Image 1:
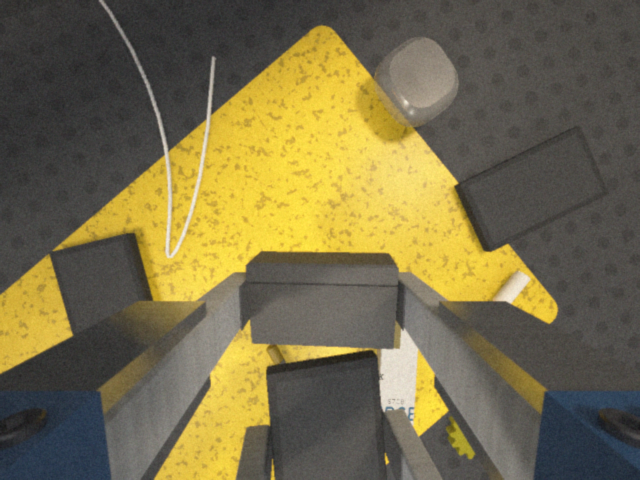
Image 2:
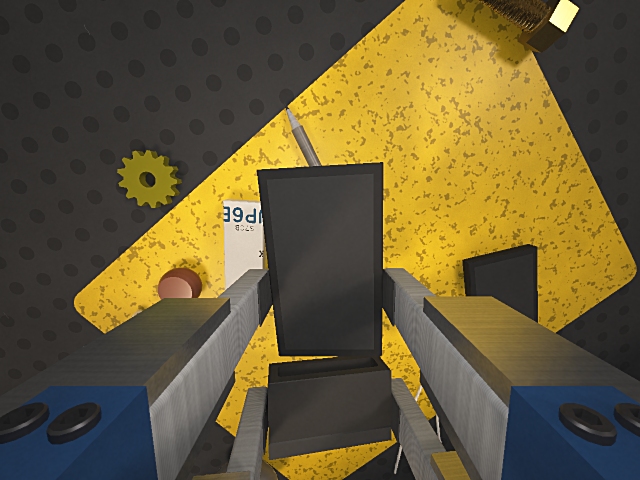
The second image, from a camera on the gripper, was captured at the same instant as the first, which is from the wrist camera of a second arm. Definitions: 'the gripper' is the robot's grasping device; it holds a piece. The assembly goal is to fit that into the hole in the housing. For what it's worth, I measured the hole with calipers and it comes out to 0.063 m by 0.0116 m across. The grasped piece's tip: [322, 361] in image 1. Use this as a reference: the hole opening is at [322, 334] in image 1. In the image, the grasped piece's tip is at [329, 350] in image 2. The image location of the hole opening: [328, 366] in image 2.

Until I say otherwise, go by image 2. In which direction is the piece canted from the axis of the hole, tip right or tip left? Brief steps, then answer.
Tip at [329, 350]
50 mm back along its center line: [325, 274]
If it were straight, that would be at [329, 268]
The difference has a component of 3.7 px left
At about 1.74 px/mm, that's 3.7 / 1.74 = 2.1 mm
Its back end leans asin(2.1 / 50) = 2° that way, so its tip points right
Final answer: Right

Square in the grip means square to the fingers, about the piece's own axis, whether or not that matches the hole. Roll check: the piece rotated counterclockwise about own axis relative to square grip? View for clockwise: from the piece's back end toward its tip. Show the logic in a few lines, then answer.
Across its tip, its midline runs from [280, 350] to [381, 350]
Square in the fingers, that would run from [279, 352] to [380, 348]
So it's rolled about 3° clockwise
Final answer: No

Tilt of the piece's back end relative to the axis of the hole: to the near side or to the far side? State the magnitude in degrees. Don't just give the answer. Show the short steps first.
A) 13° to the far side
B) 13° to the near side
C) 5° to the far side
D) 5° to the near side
If it were straight, the piece would be seen about 64° from end-on
It's seen about 51° from end-on
Its back end leans 64 - 51 = 13° to the near side, so its tip points to the far side
Final answer: B

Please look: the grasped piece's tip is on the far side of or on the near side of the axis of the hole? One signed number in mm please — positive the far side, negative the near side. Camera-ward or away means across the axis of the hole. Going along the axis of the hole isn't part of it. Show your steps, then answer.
Image 2: tip at [329, 350], hole at [328, 366]
Image 1: tip at [322, 361], hole at [322, 334]
Let g be the gap along the axis, d the offset away from image 2's camera, and s the offset to the right in image 2
s ≈ 1.0 mm
In image 2 it looks 8.4 mm out along the axis: 0.88 g + 0.48 d = 8.4
In image 1 it looks 14.0 mm out along the axis: 0.83 g - 0.56 d + 0.07 s = 14.0
Solving: g = 12.8 mm, d = -5.9 mm
Final answer: -5.9

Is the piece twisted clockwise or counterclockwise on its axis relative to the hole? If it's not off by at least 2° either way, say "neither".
Clockwise

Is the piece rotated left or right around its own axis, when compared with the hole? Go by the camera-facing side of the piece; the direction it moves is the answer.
Left

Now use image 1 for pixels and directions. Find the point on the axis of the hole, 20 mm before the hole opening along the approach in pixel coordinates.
[323, 364]

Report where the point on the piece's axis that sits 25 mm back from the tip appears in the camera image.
[326, 406]

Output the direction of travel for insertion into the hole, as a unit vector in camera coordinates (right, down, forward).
[-0.01, -0.97, -0.24]

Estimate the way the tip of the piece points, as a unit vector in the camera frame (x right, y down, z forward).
[-0.08, -1.00, -0.01]

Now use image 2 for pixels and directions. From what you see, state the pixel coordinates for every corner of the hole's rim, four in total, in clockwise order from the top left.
[277, 366], [372, 357], [379, 366], [277, 377]

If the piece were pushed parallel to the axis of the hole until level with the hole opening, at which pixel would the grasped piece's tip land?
[329, 371]

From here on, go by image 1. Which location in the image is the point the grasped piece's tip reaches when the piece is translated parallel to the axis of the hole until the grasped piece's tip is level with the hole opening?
[322, 340]
